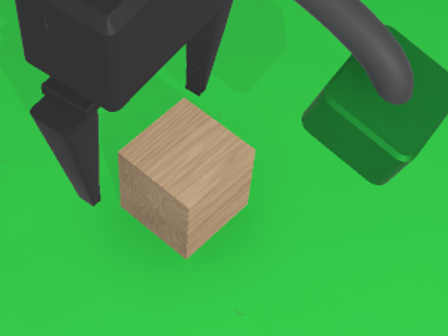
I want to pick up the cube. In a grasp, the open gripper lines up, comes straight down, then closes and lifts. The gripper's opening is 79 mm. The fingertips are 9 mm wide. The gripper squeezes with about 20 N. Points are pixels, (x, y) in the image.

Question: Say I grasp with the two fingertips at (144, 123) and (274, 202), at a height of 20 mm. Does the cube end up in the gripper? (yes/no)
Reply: yes
